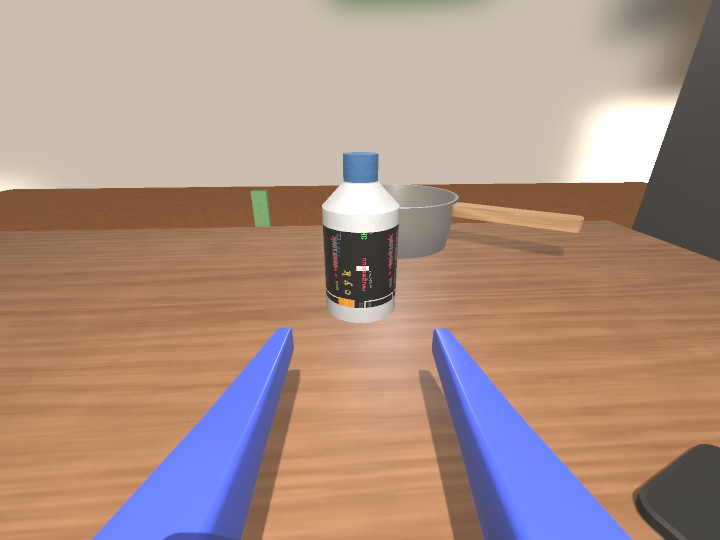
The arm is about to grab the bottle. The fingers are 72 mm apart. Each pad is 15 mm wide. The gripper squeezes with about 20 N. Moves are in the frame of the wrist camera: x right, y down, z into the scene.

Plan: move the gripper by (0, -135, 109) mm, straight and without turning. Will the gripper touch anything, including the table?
No.

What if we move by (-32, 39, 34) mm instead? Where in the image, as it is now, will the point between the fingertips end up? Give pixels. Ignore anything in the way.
(311, 390)

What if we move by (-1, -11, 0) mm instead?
(360, 317)
